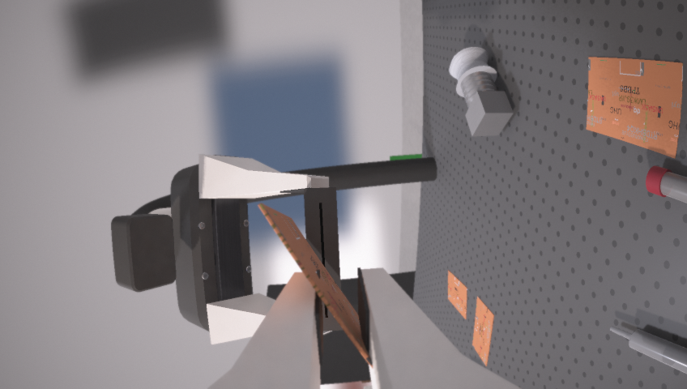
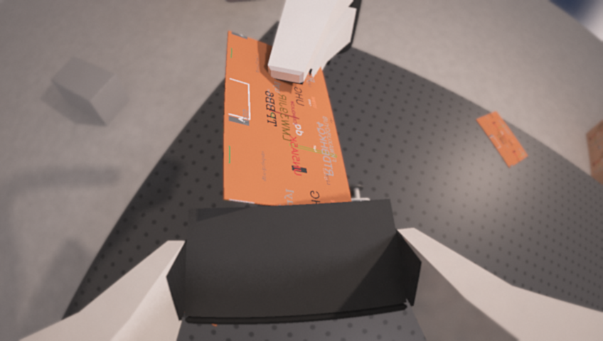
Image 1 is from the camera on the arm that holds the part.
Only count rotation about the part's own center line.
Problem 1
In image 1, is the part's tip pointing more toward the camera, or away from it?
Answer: Away

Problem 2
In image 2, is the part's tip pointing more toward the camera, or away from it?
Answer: Toward

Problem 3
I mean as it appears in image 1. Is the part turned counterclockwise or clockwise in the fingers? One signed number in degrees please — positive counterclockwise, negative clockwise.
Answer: 31
